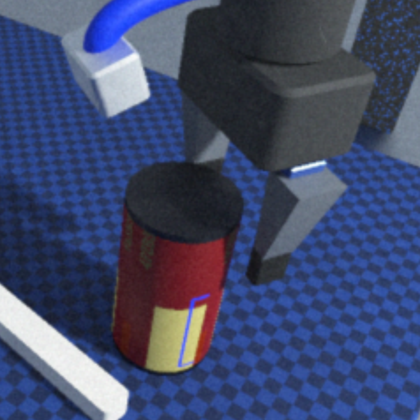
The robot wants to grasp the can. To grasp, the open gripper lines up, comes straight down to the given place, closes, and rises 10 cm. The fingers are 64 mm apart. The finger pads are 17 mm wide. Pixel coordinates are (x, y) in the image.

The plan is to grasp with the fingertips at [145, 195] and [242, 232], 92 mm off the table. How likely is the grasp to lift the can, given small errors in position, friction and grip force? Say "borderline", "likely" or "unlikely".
borderline
